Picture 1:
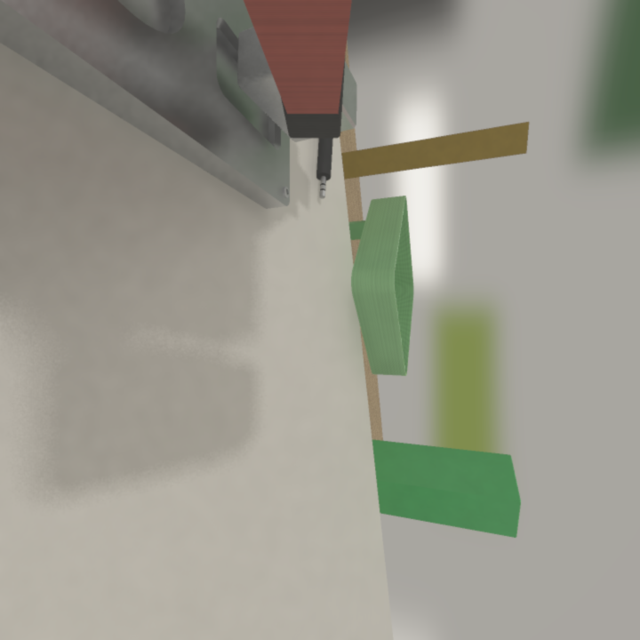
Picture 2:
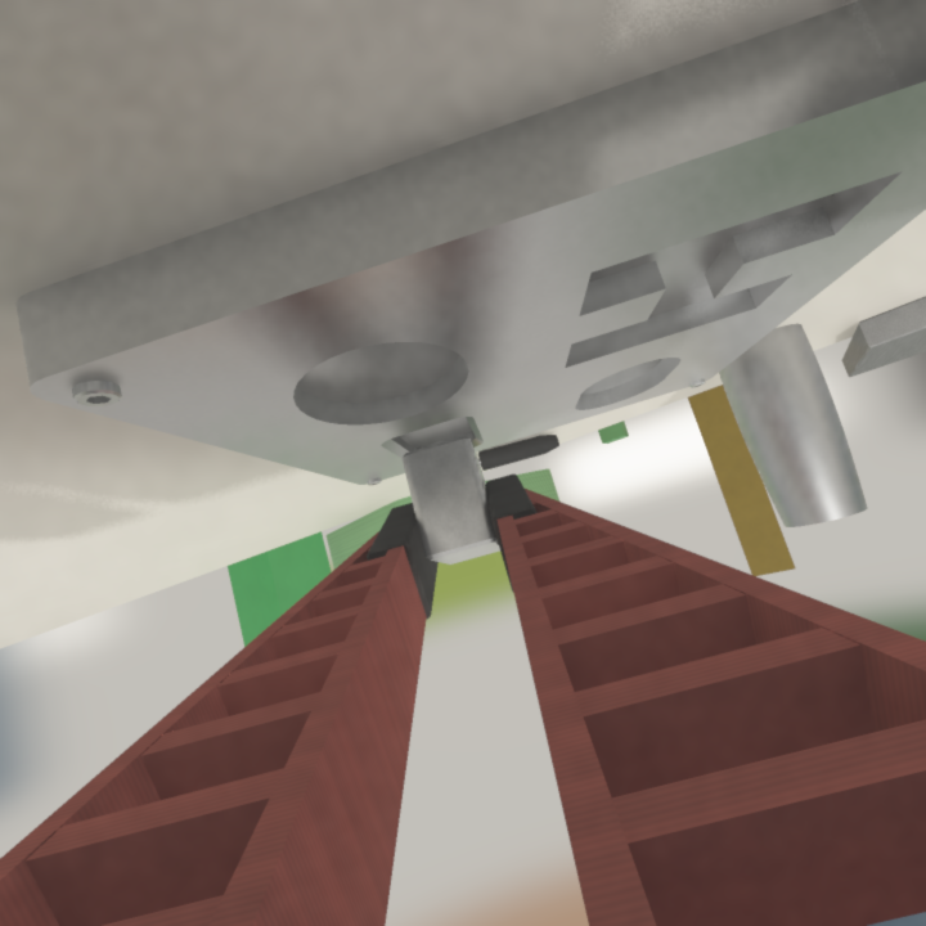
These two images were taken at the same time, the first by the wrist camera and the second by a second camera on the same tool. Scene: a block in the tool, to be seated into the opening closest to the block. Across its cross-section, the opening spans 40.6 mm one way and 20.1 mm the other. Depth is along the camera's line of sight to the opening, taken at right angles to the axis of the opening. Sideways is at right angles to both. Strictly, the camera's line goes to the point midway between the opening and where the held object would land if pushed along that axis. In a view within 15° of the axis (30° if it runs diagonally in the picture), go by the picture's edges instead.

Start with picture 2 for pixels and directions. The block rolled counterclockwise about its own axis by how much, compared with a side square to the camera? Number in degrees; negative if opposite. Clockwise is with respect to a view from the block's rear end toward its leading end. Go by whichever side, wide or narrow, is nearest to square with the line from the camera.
4.8
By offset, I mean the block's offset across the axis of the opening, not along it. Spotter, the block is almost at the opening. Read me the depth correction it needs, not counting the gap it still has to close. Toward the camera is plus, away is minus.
+2.9 mm
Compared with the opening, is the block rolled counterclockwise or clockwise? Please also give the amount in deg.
Clockwise, 1.5 degrees
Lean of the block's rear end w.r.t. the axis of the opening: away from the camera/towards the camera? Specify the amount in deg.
Towards, 5.4 degrees
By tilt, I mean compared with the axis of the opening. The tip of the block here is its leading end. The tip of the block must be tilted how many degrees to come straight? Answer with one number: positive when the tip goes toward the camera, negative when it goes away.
+5.4°
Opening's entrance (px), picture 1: [253, 93]
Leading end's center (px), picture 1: [269, 94]
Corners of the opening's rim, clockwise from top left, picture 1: [220, 20], [278, 98], [278, 147], [220, 85]
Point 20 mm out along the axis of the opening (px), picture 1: [304, 80]
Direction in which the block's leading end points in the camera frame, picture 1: [-0.91, -0.01, 0.42]
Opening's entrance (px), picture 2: [438, 443]
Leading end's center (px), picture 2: [445, 461]
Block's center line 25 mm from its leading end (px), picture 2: [467, 546]
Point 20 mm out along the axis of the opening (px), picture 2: [458, 512]
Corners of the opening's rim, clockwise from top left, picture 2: [386, 442], [464, 417], [478, 445], [419, 463]
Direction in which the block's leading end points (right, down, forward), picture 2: [-0.26, -0.94, 0.24]
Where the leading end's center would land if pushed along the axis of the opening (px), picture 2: [440, 445]
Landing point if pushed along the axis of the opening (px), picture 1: [257, 97]
